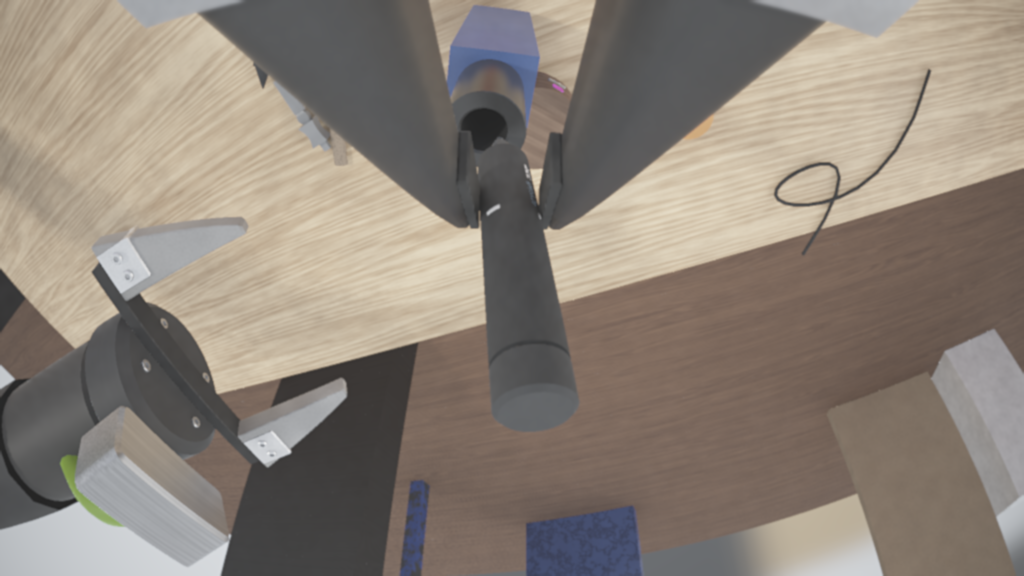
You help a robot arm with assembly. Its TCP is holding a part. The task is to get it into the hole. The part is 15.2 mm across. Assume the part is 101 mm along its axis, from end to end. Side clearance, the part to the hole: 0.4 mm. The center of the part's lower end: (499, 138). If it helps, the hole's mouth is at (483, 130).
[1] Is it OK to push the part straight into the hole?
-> No. Swing the part's rear end 5° to the left, pivoting on its leading end. Shift the part 5 mm to the left and 1 mm toward the viewer. Then slide it straight in.
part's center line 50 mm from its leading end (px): (511, 229)
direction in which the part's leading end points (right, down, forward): [-0.08, -0.71, 0.70]
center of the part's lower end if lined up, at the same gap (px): (483, 134)
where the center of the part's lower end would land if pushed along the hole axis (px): (499, 135)
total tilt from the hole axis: 5°
